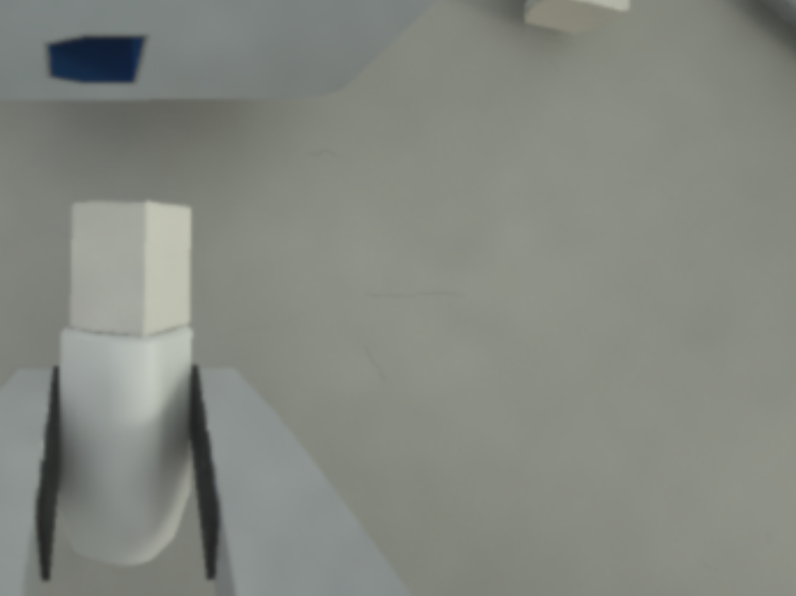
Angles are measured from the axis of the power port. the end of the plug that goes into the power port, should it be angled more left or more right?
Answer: left
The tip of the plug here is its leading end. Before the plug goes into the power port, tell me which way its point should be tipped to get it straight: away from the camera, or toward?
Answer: Away
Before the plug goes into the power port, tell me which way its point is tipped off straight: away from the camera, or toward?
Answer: Toward
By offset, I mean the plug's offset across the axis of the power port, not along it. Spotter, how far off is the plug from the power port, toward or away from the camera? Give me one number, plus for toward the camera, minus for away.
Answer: -2.2 mm
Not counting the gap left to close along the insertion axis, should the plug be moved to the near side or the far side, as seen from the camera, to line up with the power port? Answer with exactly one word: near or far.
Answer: near
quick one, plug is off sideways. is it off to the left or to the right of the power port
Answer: to the right
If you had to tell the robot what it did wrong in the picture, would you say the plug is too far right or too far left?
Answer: I'd say it's too far right.
